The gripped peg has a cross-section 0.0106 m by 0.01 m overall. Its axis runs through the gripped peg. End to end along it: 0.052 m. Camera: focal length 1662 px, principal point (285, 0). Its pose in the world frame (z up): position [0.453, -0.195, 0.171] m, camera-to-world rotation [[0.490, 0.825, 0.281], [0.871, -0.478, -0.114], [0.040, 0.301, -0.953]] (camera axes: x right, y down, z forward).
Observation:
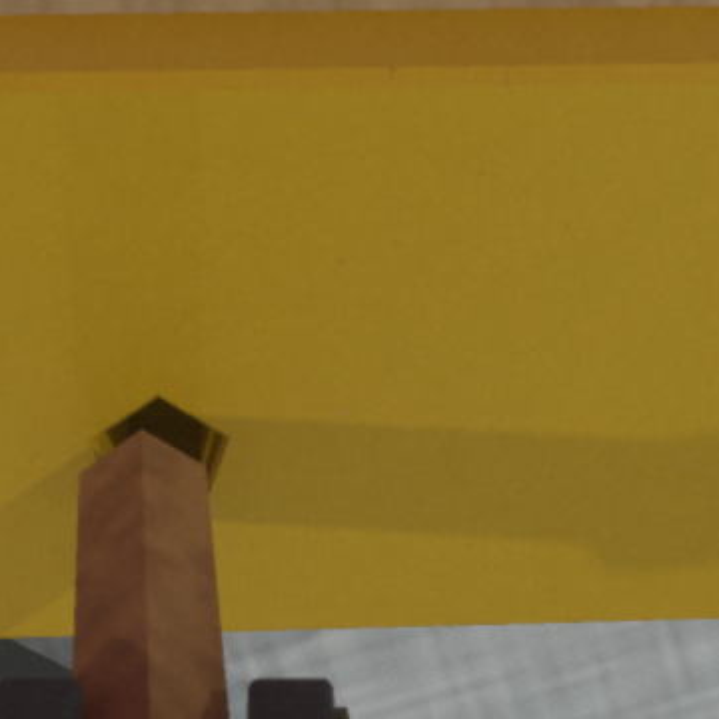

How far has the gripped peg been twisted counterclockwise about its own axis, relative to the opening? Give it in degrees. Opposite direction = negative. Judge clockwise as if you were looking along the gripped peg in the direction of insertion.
0
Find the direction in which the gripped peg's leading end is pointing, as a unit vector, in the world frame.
[-0.01, -0.06, -1.00]
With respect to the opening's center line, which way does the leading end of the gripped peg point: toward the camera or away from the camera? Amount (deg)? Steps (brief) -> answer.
Leading end at (143, 487)
20 mm back along its center line: (147, 643)
If it were straight, that would be at (131, 648)
The difference has a component of 4.7 px toward the camera
At about 11.58 px/mm, that's 4.7 / 11.58 = 0.4 mm
Its back end leans asin(0.4 / 20) = 1° that way, so its leading end points away from the camera
Answer: Away, 1 degree
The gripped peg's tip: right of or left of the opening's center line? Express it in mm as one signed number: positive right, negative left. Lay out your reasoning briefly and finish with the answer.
Leading end at (143, 487), opening at (160, 458)
Gap along the axis ≈ 2.9 mm
Pushed straight in, it lands at (144, 468)
Its miss has a component of 14.7 px left
Scale that way ≈ 11.73 px/mm
Offset = 14.7 / 11.73 = 1.3 mm
Answer: -1.3
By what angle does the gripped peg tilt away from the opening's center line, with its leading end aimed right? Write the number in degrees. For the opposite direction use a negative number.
-3
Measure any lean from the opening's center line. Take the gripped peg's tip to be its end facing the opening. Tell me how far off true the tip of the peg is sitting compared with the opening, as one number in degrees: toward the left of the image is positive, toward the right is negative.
3°
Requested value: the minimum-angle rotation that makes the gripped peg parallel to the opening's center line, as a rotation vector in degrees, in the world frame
[3, -1, 0]
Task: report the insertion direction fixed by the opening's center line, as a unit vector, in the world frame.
[0.00, 0.00, -1.00]
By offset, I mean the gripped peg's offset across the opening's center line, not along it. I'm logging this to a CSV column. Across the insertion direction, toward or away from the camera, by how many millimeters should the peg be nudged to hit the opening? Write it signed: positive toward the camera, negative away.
1.0
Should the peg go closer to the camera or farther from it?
Closer
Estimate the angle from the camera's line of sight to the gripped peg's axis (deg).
33 degrees
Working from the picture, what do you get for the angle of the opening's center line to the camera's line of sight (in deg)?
33 degrees
